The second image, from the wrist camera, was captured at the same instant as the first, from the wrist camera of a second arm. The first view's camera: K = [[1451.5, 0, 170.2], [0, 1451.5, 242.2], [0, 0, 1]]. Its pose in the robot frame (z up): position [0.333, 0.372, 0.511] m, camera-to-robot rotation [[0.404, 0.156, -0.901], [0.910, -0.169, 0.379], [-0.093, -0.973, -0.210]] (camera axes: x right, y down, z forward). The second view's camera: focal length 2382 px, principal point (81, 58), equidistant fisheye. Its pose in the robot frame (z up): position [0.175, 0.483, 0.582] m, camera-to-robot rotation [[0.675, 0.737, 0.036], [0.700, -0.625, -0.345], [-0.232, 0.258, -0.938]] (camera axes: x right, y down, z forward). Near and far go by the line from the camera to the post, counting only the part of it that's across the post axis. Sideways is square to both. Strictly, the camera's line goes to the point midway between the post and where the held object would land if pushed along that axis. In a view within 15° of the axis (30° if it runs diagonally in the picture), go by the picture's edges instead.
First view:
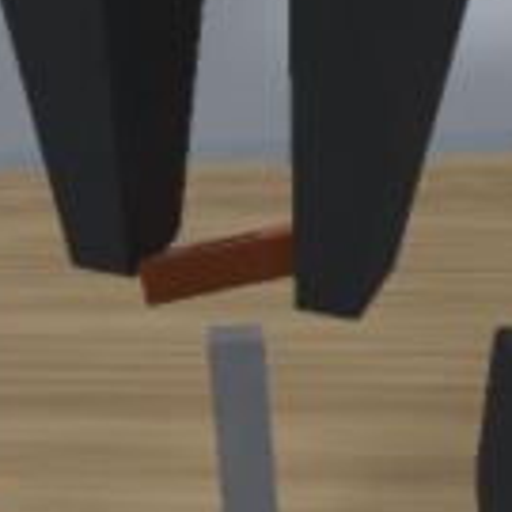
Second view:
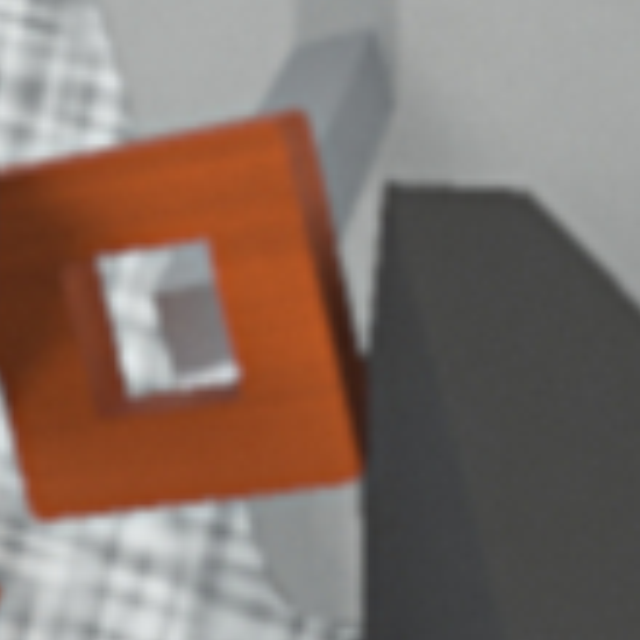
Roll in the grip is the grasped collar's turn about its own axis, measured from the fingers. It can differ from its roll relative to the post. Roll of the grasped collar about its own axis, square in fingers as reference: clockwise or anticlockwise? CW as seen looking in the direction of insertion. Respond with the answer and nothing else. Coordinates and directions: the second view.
Anticlockwise
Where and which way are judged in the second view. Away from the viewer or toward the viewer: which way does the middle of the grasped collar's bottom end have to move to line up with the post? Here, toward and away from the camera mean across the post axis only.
Away
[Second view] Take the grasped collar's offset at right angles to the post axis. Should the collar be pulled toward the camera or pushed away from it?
pushed
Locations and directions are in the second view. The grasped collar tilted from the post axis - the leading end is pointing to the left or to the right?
Right
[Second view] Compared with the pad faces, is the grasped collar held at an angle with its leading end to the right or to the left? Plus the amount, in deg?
Right, 20 degrees
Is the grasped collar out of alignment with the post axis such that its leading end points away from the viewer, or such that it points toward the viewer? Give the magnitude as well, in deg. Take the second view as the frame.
Away, 1 degree
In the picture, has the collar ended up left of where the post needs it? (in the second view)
Yes
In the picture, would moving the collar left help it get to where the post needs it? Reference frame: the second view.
No
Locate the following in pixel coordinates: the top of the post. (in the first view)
(235, 332)
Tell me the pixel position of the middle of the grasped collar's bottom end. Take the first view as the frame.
(232, 282)
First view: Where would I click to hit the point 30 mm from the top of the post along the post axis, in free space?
(211, 56)
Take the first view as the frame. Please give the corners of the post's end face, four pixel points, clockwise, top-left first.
(208, 327), (262, 323), (263, 338), (206, 342)
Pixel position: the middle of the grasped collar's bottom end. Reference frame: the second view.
(183, 309)
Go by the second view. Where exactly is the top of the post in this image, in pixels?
(219, 335)
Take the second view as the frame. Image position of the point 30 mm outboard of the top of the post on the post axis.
(87, 602)
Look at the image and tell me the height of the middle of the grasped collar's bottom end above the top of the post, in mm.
5 mm
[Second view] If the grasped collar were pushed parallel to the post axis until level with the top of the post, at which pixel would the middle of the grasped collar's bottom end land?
(201, 276)
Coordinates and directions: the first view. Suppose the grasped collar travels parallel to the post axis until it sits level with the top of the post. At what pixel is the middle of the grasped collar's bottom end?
(235, 324)
